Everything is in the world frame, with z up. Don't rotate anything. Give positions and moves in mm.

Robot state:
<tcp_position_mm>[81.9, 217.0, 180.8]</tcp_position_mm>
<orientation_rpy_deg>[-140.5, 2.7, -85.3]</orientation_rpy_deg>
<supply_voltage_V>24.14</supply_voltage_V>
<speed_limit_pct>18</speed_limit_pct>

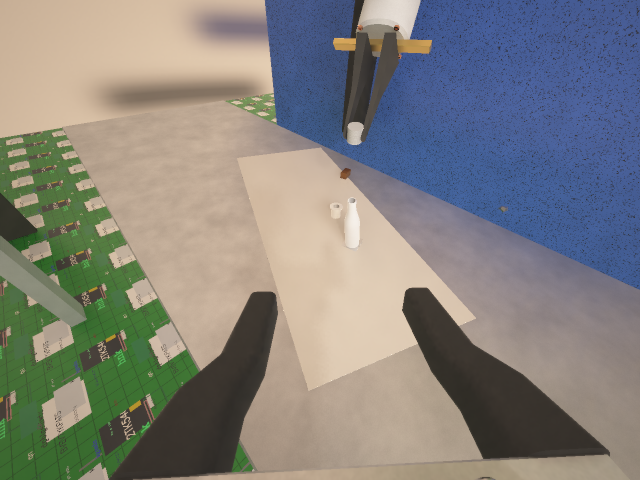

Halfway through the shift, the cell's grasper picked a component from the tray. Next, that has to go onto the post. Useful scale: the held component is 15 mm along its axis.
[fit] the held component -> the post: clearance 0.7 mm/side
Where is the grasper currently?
[81.9, 217.0, 180.8]
